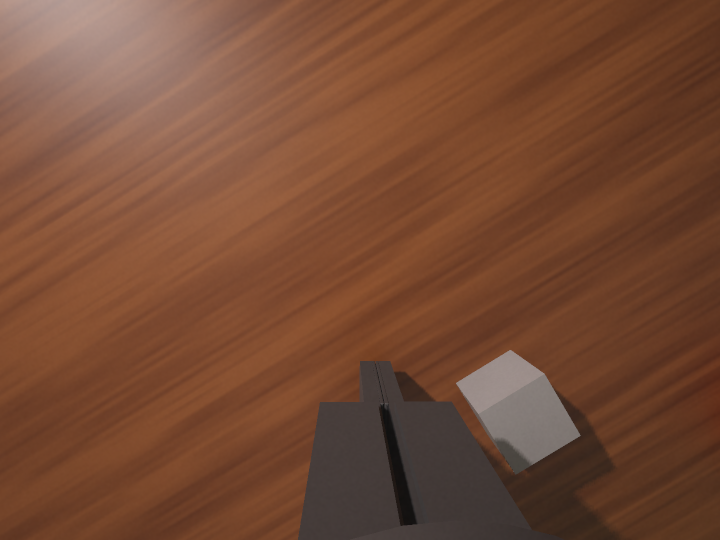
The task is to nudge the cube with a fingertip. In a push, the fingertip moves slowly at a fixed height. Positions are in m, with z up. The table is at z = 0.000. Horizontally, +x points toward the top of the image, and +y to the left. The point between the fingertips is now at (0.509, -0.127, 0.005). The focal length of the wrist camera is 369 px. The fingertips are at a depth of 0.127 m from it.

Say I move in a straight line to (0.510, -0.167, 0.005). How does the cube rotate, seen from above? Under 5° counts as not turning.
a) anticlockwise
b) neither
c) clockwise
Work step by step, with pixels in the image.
The push goes from (374, 389) to (488, 385).
In the image, it goes mostly right.
The center of mass is at (512, 407). Projected to the push's height, it's at (504, 398).
The push's line passes above the center of mass.
Pushing right, above the center of mass, turns it clockwise.
Answer: c
